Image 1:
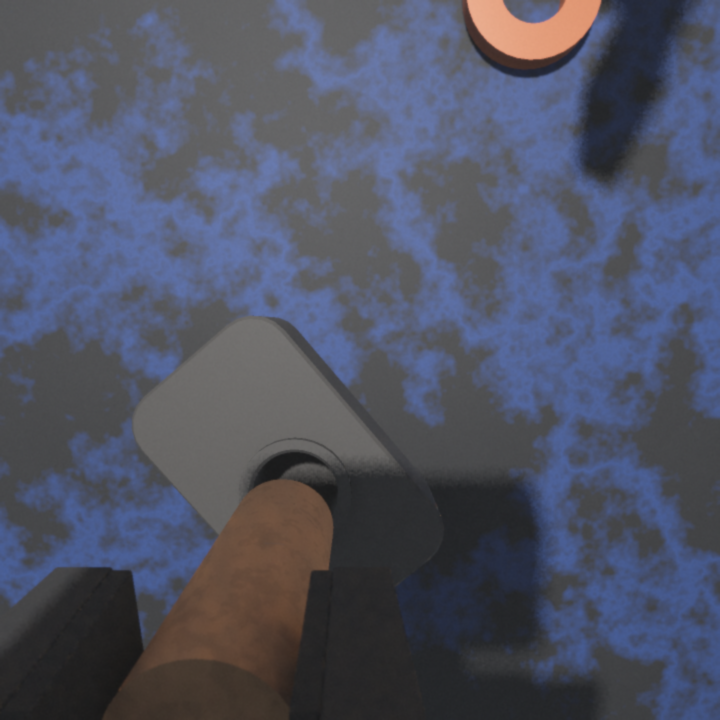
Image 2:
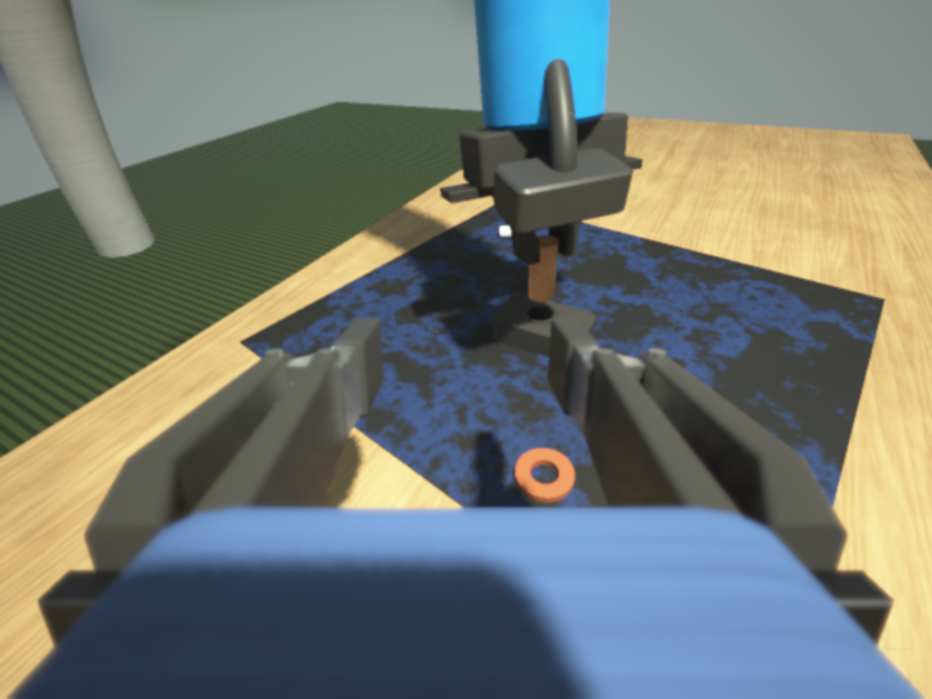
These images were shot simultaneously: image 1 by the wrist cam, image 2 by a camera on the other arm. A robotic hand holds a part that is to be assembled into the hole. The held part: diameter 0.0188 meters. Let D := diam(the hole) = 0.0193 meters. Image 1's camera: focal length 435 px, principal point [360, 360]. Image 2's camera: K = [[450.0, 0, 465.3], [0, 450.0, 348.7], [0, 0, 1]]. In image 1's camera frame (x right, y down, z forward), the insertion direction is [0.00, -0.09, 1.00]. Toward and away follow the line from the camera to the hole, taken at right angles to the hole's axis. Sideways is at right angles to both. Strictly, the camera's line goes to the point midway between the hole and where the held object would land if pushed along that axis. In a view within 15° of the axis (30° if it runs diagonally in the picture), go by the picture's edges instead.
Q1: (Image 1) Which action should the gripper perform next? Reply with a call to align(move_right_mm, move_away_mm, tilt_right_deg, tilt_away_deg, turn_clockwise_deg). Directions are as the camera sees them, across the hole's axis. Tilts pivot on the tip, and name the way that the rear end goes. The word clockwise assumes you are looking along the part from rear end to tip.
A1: align(-0.1, 0.1, 0, -1, 0)
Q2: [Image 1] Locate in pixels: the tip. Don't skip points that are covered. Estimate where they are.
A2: [283, 527]
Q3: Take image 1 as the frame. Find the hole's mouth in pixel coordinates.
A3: [294, 494]
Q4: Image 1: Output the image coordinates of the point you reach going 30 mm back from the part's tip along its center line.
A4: [239, 648]
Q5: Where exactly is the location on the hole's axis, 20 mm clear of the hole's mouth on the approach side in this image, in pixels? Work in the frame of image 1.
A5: [278, 539]
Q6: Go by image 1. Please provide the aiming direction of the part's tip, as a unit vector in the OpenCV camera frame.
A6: [0.00, -0.10, 1.00]
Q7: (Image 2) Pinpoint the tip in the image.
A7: [541, 295]
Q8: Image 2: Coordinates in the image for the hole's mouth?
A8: [540, 312]
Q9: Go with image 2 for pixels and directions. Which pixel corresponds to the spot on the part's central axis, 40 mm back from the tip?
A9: [544, 244]
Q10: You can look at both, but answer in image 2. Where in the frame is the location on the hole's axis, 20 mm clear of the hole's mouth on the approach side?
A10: [541, 290]
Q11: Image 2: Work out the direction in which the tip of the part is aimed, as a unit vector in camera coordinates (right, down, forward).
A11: [0.06, 0.78, 0.62]
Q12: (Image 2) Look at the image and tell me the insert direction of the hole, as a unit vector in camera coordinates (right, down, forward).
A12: [0.05, 0.77, 0.63]
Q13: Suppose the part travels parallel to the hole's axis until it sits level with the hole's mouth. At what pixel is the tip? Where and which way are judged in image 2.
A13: [540, 312]
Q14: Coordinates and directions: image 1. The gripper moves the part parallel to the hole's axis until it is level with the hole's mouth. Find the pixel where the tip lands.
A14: [295, 494]
